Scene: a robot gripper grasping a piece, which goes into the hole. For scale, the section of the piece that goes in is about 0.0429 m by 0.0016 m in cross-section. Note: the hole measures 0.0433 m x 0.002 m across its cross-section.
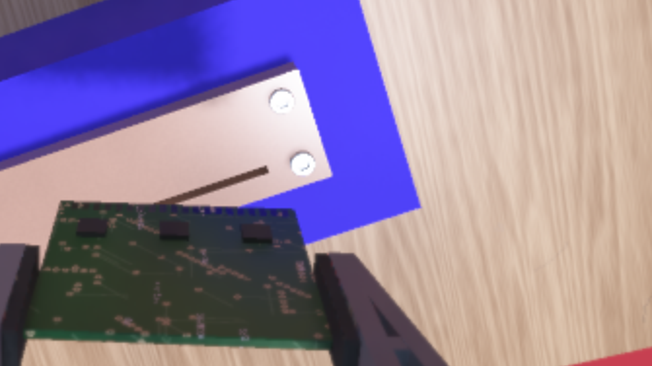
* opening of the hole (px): (177, 199)
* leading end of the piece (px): (177, 208)
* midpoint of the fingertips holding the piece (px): (176, 269)
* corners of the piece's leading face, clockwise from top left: (61, 200), (293, 208), (292, 216), (61, 208)
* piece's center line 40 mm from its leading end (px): (177, 316)
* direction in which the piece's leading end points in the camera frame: [0.03, -0.30, 0.95]
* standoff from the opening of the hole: 42 mm
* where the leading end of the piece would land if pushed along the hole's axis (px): (172, 134)
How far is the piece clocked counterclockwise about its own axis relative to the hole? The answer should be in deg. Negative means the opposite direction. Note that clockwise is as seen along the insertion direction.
-21
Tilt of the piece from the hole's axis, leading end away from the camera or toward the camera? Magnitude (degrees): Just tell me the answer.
0°
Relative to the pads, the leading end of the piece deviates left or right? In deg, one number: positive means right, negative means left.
1
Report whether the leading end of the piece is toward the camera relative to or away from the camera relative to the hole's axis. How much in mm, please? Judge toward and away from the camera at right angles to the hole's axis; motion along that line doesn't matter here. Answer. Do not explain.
toward, 16 mm
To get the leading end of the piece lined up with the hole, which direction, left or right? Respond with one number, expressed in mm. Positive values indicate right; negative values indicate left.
0
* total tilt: 1°
